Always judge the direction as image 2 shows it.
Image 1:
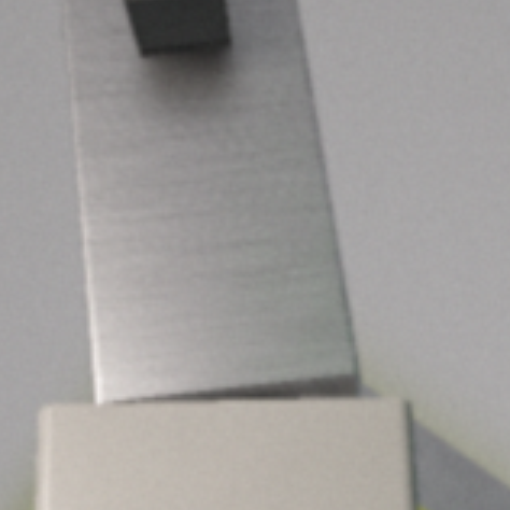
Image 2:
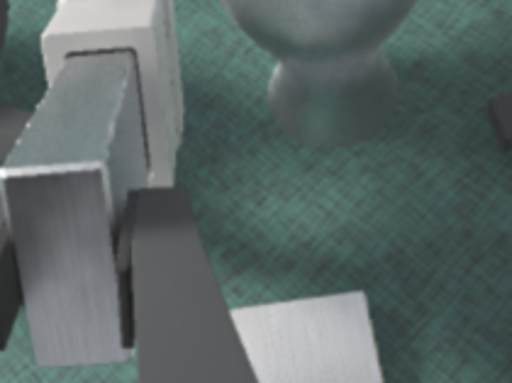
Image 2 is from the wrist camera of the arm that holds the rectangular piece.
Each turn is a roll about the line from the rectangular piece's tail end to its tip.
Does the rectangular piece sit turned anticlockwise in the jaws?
yes
